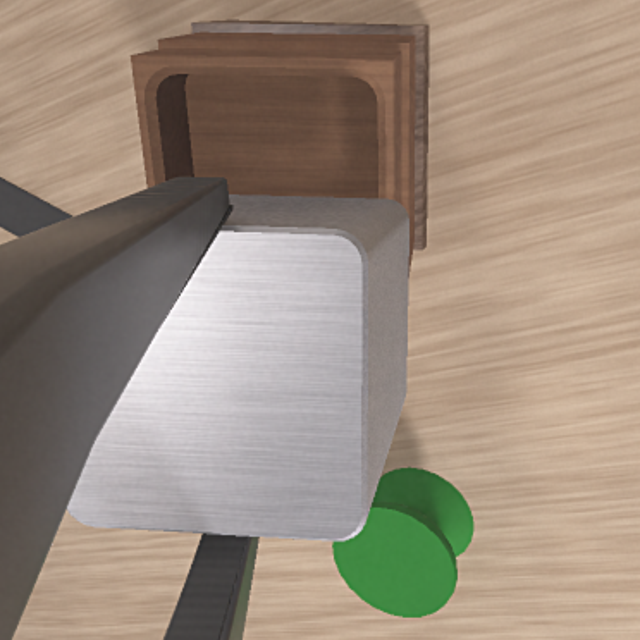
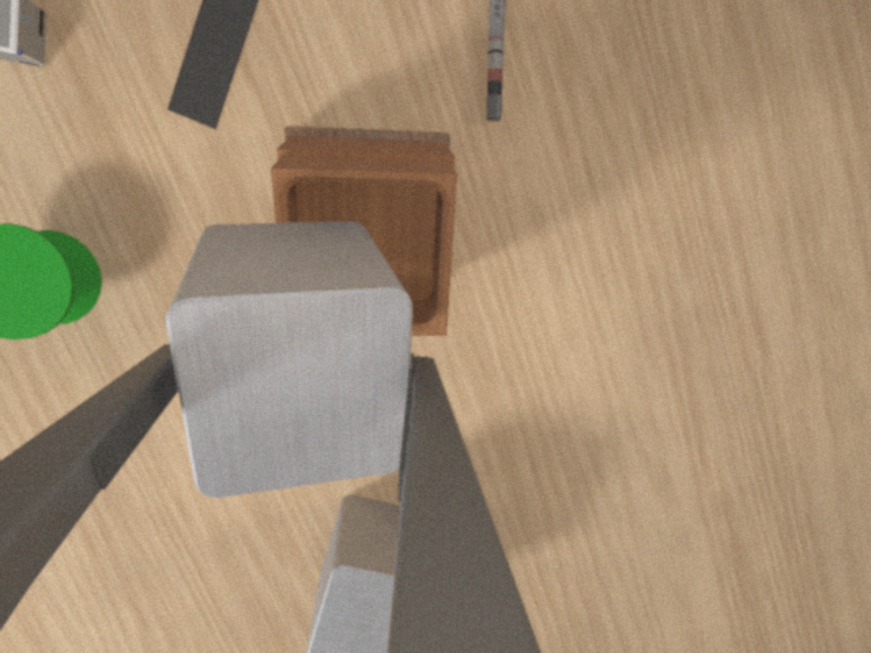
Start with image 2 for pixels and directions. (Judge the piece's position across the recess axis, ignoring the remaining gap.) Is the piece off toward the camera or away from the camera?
away from the camera

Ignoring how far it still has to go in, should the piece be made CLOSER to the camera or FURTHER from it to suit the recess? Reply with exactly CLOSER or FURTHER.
CLOSER

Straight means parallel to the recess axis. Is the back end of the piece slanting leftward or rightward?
It slants rightward.

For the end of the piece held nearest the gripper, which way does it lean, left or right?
right

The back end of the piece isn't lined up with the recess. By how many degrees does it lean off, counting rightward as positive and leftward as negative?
+9°

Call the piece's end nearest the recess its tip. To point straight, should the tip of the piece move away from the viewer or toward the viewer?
toward

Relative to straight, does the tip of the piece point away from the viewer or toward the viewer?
away

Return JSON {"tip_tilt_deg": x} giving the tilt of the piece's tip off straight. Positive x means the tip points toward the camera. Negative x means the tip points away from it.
{"tip_tilt_deg": -5}

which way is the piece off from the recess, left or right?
left

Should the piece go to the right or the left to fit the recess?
It should go to the right.
